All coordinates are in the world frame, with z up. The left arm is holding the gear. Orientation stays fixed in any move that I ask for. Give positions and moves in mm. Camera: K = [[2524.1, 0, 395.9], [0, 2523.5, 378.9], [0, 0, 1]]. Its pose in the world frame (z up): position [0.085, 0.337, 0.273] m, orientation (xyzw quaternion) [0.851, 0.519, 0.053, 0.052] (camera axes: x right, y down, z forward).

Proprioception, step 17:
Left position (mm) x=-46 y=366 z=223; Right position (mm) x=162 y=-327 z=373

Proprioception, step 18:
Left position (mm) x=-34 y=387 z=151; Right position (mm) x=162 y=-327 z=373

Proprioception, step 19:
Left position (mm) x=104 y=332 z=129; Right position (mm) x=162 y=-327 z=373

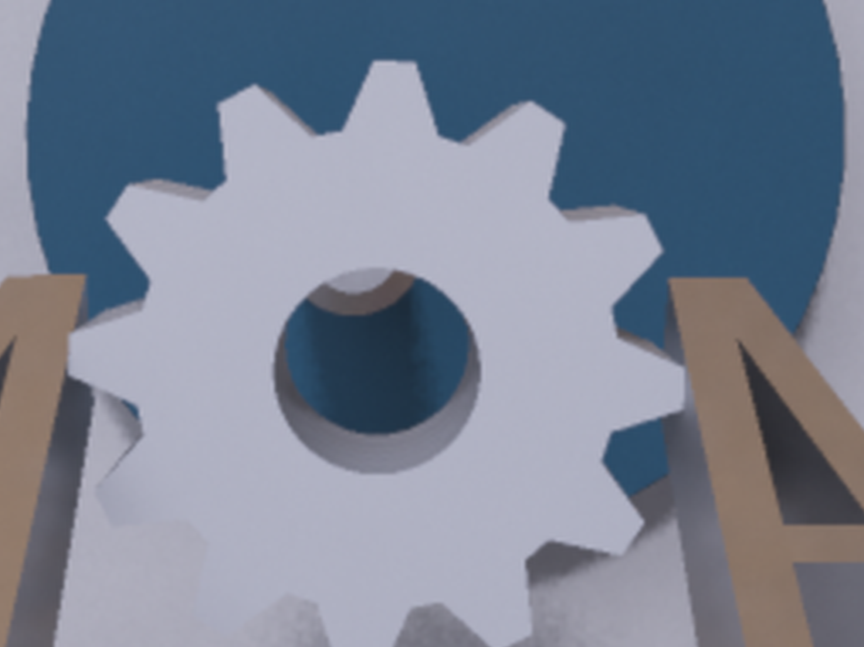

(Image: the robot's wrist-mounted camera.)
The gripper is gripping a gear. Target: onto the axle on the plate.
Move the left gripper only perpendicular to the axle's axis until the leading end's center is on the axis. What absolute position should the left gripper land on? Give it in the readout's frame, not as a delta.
x=102 y=332 z=129

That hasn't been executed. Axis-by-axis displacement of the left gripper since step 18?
x=138 y=-55 z=-22

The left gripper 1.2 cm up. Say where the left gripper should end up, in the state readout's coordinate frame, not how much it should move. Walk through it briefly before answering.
Now at x=104 y=332 z=129
Move by x=0 y=0 z=12
x: 104 + 0 = 104
y: 332 + 0 = 332
z: 129 + 12 = 141
Final answer: x=104 y=332 z=141
